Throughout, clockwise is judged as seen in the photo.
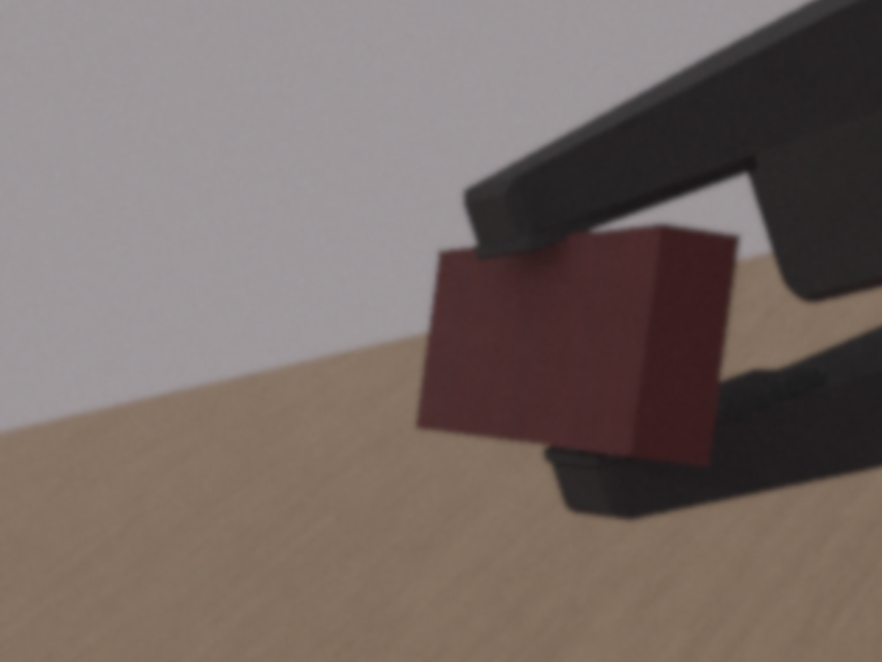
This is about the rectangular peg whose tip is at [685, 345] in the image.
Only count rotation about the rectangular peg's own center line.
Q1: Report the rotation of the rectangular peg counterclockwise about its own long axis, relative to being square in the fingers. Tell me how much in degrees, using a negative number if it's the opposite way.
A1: -27
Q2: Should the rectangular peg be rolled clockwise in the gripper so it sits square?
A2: No
